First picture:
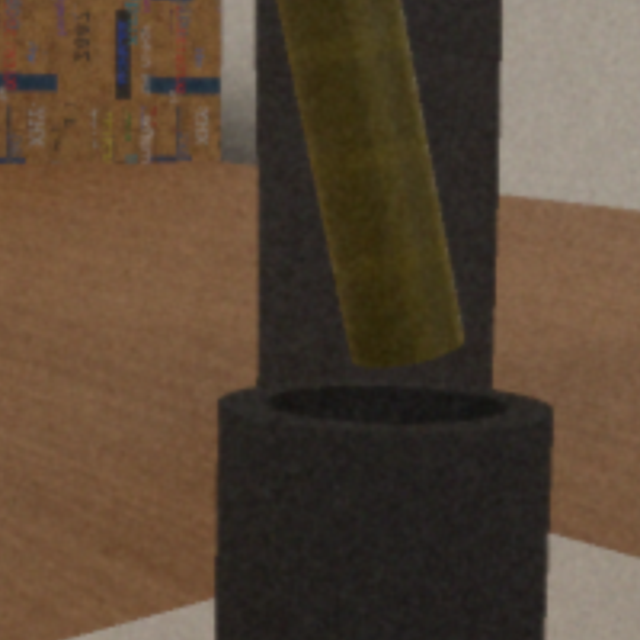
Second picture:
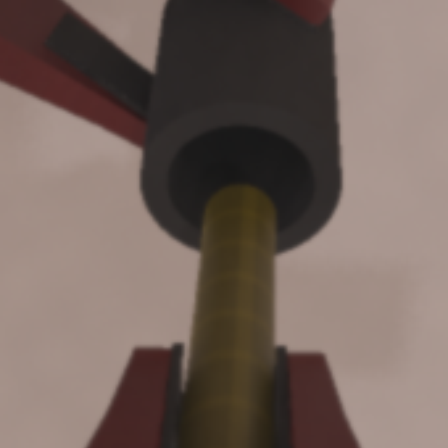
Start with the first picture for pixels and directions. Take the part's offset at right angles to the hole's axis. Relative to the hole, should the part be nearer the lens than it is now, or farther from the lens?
Nearer
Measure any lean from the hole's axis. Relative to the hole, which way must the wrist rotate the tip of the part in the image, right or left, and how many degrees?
Left, 13 degrees
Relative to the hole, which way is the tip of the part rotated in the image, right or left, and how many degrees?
Right, 13 degrees
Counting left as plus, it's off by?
-1.5 mm
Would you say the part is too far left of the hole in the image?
No
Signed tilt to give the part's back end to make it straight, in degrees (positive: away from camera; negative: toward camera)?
+9°
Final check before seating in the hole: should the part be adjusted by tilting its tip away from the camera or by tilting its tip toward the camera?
It should be adjusted by tilting its tip 9° toward the camera.
